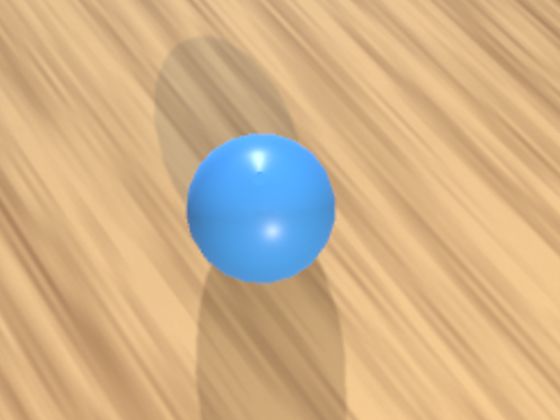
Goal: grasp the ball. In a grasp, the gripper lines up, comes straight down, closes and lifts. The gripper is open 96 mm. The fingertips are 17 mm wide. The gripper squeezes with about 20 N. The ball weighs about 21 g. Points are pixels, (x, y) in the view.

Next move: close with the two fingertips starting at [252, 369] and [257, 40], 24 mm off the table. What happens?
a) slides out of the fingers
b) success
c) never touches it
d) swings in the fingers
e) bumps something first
b
